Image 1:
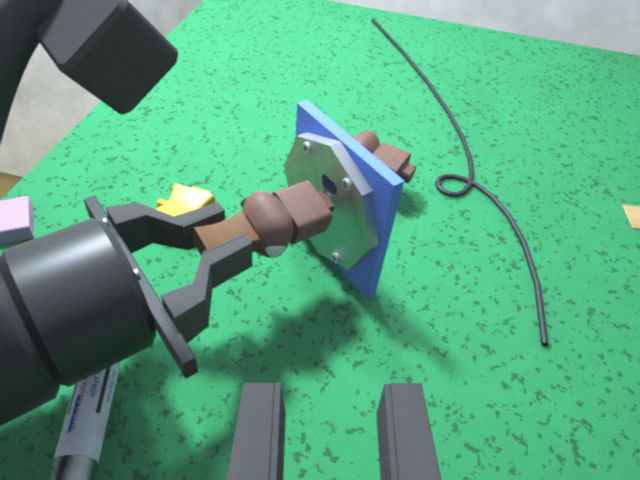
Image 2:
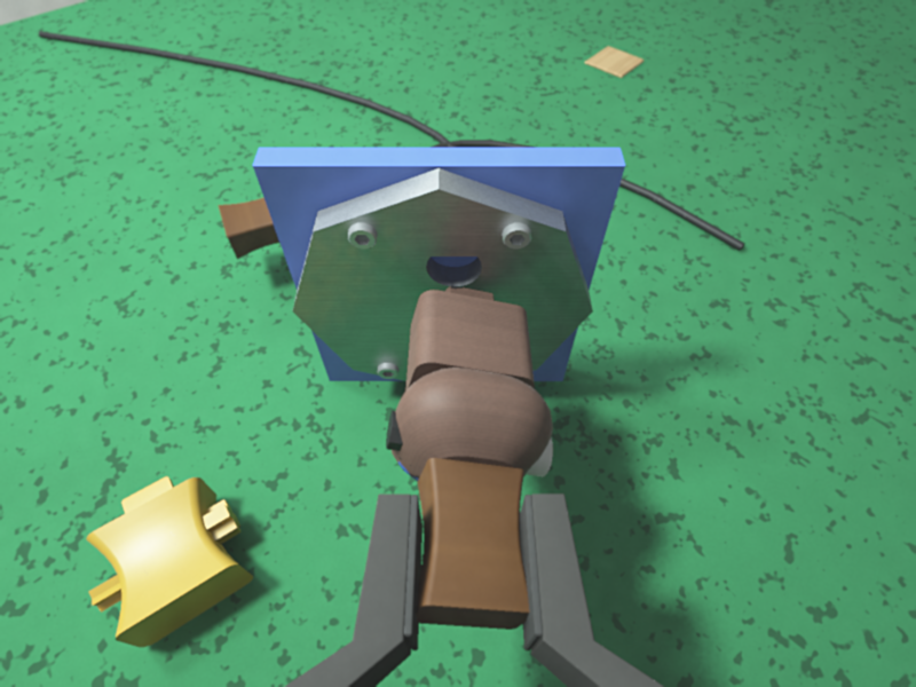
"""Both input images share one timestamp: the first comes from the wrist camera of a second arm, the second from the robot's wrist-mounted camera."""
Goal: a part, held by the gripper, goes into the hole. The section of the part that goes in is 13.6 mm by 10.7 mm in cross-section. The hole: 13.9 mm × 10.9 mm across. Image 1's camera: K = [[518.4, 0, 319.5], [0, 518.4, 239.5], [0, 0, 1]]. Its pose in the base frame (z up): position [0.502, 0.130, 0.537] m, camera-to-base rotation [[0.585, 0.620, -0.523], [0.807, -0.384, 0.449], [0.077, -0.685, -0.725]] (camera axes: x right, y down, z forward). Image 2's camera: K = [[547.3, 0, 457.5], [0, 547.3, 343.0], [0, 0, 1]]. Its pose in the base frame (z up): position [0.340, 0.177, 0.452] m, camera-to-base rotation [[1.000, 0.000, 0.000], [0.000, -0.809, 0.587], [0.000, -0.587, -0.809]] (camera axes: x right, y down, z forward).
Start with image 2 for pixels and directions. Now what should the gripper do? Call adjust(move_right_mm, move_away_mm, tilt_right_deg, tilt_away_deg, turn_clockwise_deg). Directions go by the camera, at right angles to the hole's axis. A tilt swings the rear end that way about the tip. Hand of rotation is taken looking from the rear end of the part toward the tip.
adjust(-3.4, -8.4, 0, 4, -15)
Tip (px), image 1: (327, 201)
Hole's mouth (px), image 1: (329, 184)
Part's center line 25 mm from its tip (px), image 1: (289, 216)
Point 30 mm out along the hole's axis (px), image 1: (283, 204)
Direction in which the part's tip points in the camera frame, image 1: [0.80, -0.33, 0.50]
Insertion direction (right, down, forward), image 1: [0.81, -0.38, 0.45]
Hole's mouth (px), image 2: (454, 267)
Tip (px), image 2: (467, 299)
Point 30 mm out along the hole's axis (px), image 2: (453, 368)
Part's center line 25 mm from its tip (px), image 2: (468, 377)
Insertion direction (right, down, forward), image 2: [0.00, -0.81, 0.59]
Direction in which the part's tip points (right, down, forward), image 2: [0.00, -0.77, 0.64]
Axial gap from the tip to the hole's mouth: 3.1 mm
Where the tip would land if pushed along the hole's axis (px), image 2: (467, 290)
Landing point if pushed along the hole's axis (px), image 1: (331, 199)

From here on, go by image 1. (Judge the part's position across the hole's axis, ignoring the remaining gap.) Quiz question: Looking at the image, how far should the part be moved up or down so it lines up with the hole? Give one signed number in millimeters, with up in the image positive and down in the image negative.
+8.1 mm

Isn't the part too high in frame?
No

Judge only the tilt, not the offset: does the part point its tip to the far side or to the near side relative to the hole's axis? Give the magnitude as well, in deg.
Far side, 2.9°

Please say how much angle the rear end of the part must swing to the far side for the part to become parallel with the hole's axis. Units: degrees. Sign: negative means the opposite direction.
+2.9

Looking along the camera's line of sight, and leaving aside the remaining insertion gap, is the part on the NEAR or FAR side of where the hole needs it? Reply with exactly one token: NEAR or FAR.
FAR

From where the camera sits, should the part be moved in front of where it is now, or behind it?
in front
